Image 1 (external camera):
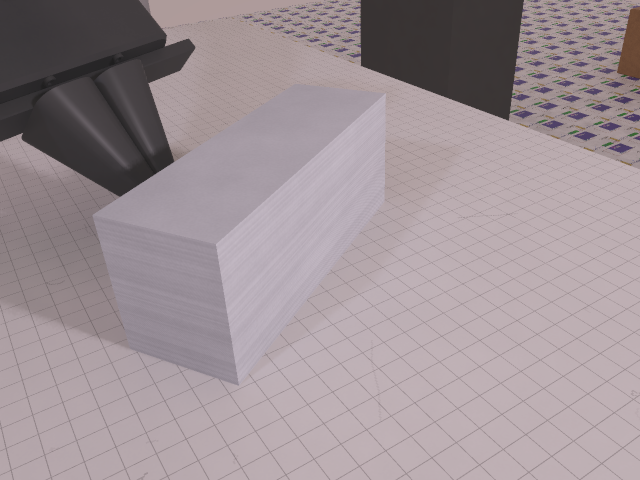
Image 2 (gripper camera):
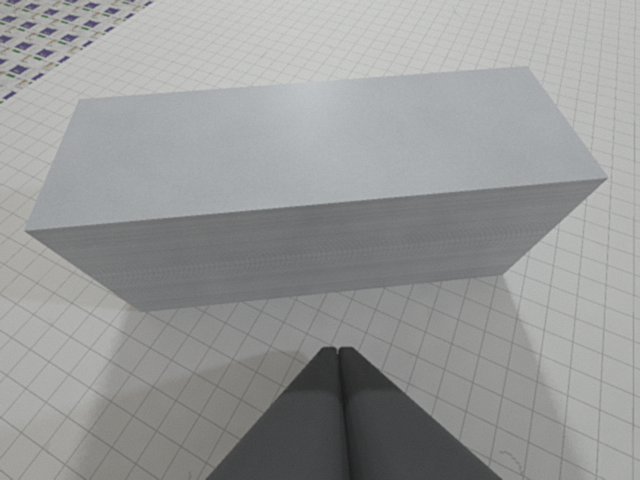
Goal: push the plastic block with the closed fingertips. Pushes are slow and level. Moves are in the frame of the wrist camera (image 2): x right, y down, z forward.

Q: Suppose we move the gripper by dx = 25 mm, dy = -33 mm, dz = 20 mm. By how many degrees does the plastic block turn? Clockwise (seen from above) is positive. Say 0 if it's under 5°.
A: -12
